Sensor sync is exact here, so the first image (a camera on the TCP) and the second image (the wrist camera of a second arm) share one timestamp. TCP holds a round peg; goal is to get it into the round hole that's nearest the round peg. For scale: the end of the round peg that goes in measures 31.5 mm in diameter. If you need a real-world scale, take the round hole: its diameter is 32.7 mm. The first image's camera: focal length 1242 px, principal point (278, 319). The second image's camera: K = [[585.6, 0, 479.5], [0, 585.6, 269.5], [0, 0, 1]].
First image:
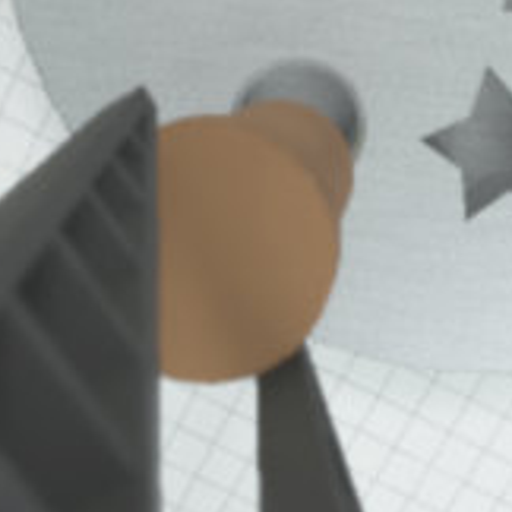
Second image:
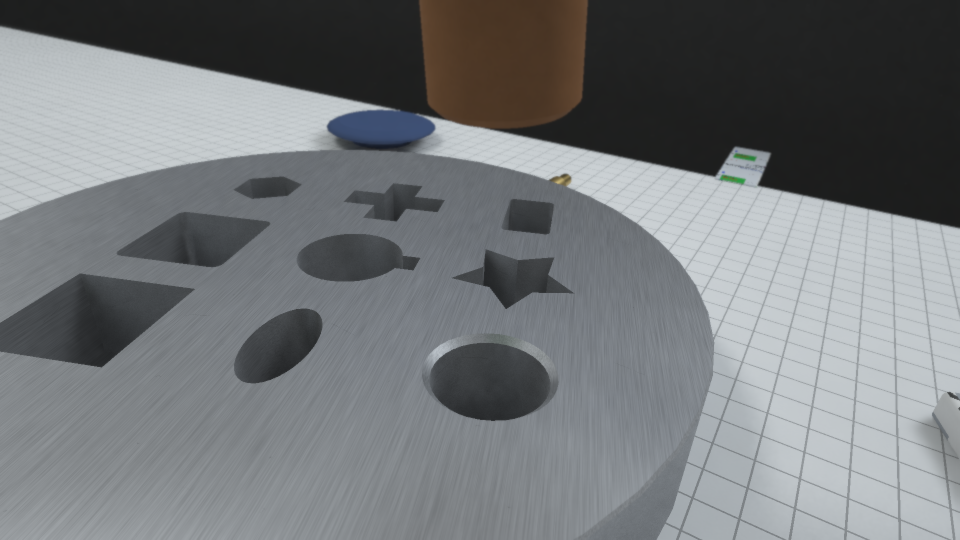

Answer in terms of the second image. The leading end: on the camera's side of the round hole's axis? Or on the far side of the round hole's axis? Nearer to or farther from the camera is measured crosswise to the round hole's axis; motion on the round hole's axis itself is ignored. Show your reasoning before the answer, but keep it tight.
Leading end at (504, 106), round hole at (490, 372)
Gap along the axis ≈ 71.5 mm
Pushed straight in, it lands at (486, 377)
Its miss has a component of 5.6 px towards the camera
Scale that way ≈ 2.38 px/mm
Offset = 5.6 / 2.38 = 2.4 mm
Answer: Camera's side
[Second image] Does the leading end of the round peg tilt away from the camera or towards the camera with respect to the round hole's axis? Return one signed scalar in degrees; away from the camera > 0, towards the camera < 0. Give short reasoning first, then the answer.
If it were straight, the round peg would be seen about 77° from end-on
It's seen about 73° from end-on
Its tail end leans 77 - 73 = 4° towards the camera, so its leading end points away from the camera
Answer: 4
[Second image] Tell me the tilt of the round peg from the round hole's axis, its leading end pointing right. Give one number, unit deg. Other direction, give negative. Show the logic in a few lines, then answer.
Leading end at (504, 106)
10 mm back along its center line: (503, 55)
If it were straight, that would be at (507, 55)
The difference has a component of 3.9 px left
At about 5.04 px/mm, that's 3.9 / 5.04 = 0.8 mm
Its tail end leans asin(0.8 / 10) = 5° that way, so its leading end points right
Answer: 5
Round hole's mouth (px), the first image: (297, 127)
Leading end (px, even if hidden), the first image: (280, 174)
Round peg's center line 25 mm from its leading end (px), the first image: (266, 188)
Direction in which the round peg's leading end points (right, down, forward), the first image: [0.11, -0.22, 0.97]
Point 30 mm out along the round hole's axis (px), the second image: (497, 275)
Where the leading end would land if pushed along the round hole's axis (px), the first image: (288, 124)
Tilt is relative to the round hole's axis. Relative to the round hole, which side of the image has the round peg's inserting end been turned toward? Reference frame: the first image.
Right
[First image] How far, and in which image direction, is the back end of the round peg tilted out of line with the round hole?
4° to the left
